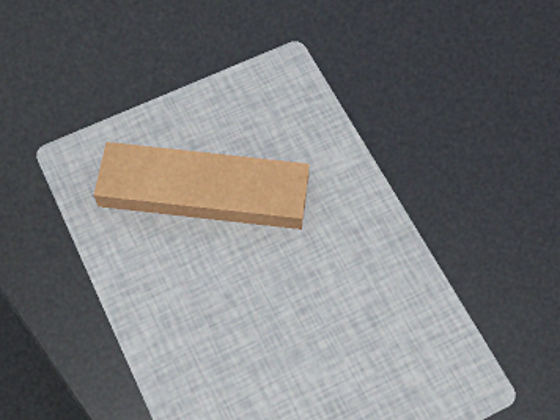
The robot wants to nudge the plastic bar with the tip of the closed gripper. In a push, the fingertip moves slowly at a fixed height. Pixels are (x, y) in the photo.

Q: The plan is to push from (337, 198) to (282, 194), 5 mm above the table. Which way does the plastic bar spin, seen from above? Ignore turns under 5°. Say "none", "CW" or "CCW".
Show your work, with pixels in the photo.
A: In the photo, it goes mostly left.
The center of mass is at (203, 185).
The push's line passes through the center of mass.
Pushing left, through the center of mass, slides it with almost no turn.
Answer: none
